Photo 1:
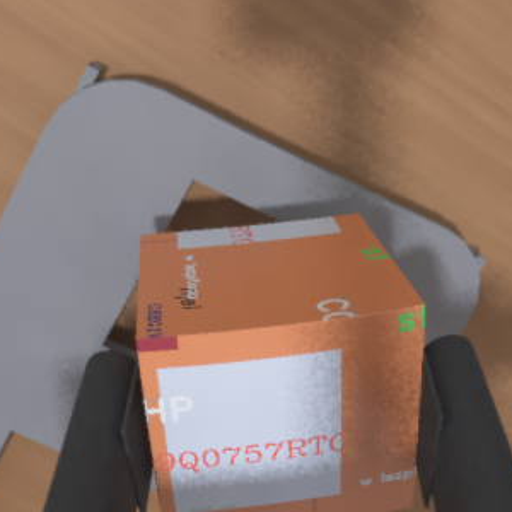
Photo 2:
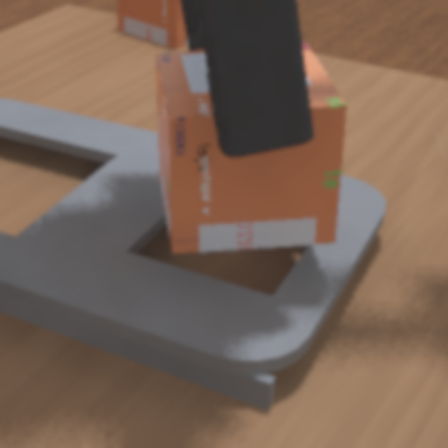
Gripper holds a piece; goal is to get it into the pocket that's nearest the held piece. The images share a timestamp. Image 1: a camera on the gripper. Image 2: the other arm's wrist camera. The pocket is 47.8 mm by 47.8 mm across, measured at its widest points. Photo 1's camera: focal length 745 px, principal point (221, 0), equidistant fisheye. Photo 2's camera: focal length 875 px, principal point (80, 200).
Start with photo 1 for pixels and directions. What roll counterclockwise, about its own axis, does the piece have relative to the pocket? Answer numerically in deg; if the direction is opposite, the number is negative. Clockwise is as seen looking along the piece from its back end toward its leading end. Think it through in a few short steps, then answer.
Across its leading end, its midline runs from (151, 329) to (359, 306)
Matched to the pocket, that would run from (161, 279) to (344, 353)
So it's rolled about 32° counterclockwise
So: 32
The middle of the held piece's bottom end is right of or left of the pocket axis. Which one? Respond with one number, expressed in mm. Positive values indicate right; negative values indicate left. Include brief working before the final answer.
Leading end at (256, 319), pocket at (236, 307)
Gap along the axis ≈ 12.4 mm
Pushed straight in, it lands at (250, 297)
Its miss has a component of 15.9 px right
Scale that way ≈ 4.26 px/mm
Offset = 15.9 / 4.26 = 3.7 mm
So: 3.7
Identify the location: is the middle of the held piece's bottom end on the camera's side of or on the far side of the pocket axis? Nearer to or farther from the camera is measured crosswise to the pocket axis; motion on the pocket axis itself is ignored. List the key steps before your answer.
Photo 1: leading end at (256, 319), pocket at (236, 307)
Photo 2: leading end at (240, 207), pocket at (228, 236)
Let g be the gap along the axis, d the offset away from photo 1's camera, and s the offset to the right in photo 1
s ≈ 3.7 mm
In photo 1 it looks 3.6 mm out along the axis: 0.44 g + 0.9 d - 0.02 s = 3.6
In photo 2 it looks 9.1 mm out along the axis: 0.85 g - 0.17 d - 0.49 s = 9.1
Solving: g = 12.4 mm, d = -2.0 mm
So: camera's side
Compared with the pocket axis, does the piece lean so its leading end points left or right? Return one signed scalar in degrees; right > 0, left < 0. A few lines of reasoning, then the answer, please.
Leading end at (256, 319)
30 mm back along its center line: (277, 395)
If it were straight, that would be at (274, 389)
The difference has a component of 1.1 px right
At about 5.47 px/mm, that's 1.1 / 5.47 = 0.2 mm
Its back end leans asin(0.2 / 30) = 0° that way
So: 0
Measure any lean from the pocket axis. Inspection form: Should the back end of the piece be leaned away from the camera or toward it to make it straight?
The back end should be leaned 3° toward the camera.
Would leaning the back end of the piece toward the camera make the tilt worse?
No
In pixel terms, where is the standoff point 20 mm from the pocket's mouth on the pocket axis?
(244, 346)
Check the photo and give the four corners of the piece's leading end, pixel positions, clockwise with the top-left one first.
(140, 234), (358, 213), (358, 389), (161, 411)
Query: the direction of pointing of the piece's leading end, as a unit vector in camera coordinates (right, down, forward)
[-0.08, -0.08, 0.99]
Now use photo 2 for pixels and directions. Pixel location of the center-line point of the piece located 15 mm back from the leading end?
(241, 164)
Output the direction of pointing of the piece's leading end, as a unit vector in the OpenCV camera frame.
[0.07, 0.86, 0.50]
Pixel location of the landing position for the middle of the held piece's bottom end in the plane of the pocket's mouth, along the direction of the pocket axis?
(237, 241)
